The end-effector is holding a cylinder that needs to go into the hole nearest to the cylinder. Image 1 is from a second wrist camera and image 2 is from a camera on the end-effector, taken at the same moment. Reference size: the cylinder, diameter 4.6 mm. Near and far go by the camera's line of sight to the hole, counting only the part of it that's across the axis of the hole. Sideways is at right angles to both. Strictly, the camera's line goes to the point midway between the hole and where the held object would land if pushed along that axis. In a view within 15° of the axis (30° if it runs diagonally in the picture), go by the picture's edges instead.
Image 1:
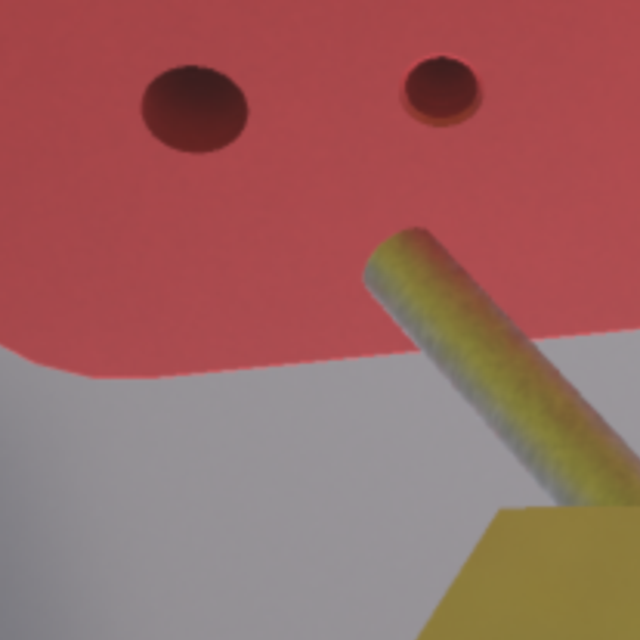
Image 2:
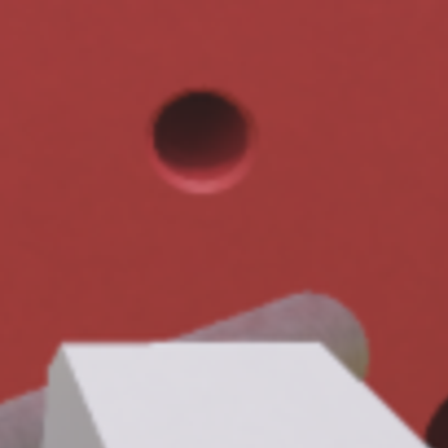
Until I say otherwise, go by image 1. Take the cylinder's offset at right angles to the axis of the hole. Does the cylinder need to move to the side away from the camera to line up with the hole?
Yes

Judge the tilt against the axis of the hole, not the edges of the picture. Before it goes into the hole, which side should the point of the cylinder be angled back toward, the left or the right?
It should be angled back toward the right.

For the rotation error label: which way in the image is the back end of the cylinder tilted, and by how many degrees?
Right, 33°

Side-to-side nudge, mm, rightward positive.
2 mm

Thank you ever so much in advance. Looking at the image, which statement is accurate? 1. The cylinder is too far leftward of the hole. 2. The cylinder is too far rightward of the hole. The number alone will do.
1

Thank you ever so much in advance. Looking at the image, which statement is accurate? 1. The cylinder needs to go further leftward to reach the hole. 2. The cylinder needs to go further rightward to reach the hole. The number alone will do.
2

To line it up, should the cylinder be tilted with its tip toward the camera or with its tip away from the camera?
Tilt it 9° with its tip away from the camera.
